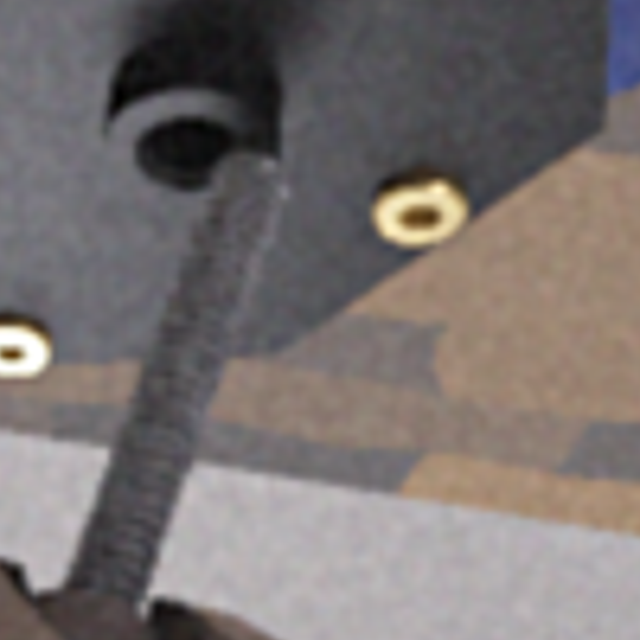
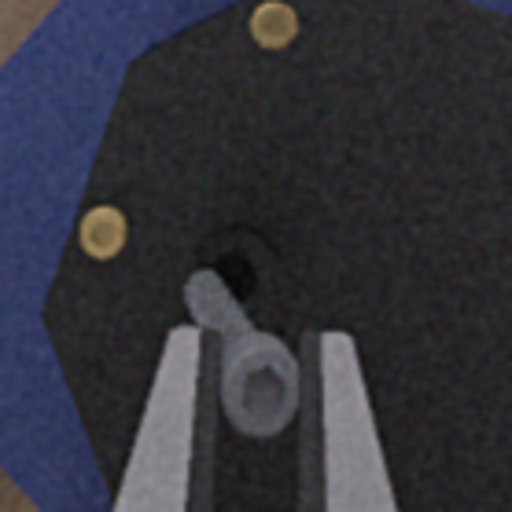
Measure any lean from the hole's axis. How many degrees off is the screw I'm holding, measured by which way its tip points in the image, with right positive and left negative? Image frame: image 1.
12°
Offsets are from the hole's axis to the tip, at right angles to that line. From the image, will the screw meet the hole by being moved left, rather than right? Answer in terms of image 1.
Yes
